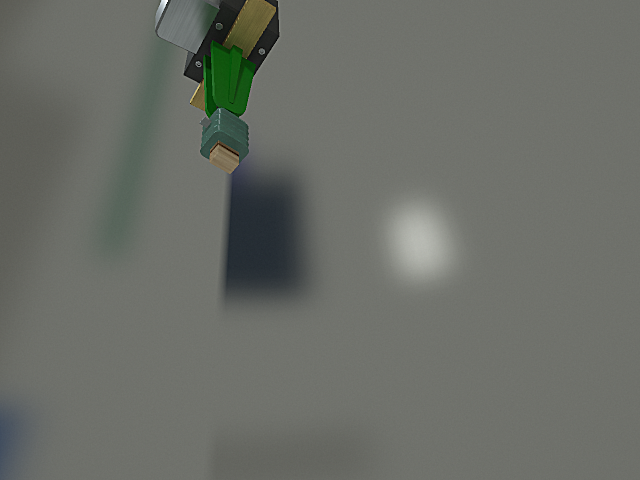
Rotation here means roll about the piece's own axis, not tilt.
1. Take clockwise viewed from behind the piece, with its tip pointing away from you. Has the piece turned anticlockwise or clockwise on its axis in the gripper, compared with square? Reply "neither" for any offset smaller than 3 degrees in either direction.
anticlockwise
